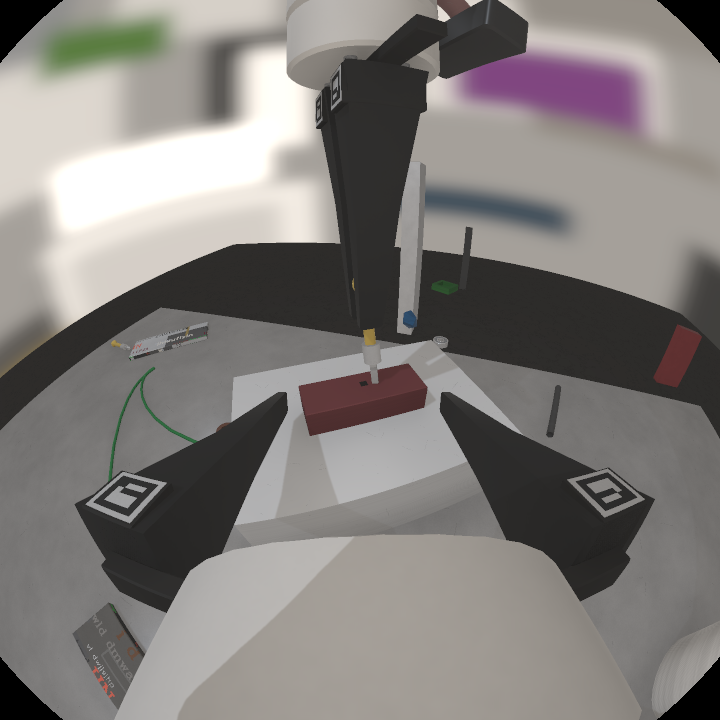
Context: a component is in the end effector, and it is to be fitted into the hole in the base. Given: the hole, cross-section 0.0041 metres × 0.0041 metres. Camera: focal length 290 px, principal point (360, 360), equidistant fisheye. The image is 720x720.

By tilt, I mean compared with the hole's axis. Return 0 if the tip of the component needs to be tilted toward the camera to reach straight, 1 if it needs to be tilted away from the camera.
1

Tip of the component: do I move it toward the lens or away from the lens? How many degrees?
Away from the lens, 5°

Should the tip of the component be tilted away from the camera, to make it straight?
Yes

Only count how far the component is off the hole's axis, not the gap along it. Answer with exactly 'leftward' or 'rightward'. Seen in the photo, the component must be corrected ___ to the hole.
leftward

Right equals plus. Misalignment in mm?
6.5 mm

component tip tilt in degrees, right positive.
7
